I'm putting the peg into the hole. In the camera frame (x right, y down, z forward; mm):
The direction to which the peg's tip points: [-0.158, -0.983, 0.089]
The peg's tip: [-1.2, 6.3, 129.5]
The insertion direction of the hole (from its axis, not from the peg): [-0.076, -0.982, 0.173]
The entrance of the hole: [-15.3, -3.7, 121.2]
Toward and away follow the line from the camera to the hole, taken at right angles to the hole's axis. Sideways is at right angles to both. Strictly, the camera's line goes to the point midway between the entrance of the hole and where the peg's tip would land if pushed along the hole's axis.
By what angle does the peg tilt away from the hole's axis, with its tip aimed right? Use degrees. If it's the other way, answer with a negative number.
-5
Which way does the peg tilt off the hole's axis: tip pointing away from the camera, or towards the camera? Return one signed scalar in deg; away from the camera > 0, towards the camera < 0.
-5
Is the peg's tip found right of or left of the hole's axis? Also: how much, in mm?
14 mm right
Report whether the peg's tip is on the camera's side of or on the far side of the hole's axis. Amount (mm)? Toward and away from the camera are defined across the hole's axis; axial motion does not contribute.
9 mm to the far side
